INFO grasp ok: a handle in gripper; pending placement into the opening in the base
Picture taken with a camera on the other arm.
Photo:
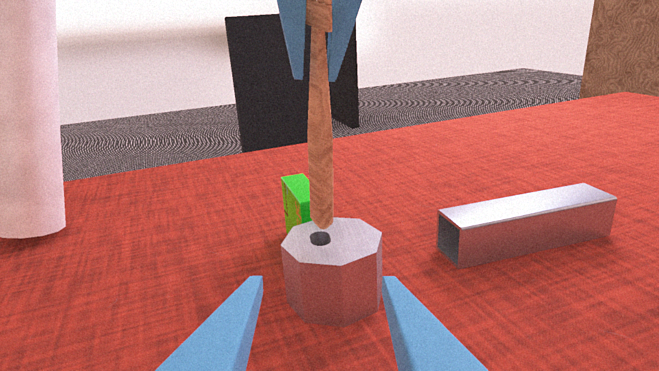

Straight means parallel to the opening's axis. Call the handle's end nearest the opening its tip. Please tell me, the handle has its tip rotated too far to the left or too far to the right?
Too far to the left.
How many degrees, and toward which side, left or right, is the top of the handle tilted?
2 degrees, right
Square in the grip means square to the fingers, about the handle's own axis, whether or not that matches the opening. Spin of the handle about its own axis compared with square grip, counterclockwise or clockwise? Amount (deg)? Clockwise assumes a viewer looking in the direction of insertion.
Counterclockwise, 25 degrees
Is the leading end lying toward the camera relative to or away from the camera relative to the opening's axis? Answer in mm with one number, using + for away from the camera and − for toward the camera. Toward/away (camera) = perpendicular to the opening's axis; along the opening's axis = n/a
-4.7
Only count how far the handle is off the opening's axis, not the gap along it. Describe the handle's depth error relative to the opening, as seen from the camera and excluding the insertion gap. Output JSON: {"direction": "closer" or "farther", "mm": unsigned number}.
{"direction": "closer", "mm": 4.7}
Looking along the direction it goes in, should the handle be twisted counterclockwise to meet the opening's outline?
No.
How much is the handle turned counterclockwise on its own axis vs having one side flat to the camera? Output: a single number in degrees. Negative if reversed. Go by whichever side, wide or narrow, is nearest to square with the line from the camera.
31
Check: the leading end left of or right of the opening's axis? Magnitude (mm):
Right, 1.4 mm
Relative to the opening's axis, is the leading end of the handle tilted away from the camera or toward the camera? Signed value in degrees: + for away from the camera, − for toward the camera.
11
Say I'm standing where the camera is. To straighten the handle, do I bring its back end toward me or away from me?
Away
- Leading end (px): (321, 224)
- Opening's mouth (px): (320, 238)
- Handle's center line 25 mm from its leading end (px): (320, 185)
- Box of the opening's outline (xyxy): [309, 231, 331, 245]
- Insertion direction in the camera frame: [0.05, 0.93, 0.37]
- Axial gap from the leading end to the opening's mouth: 10.9 mm
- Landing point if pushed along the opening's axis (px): (322, 242)
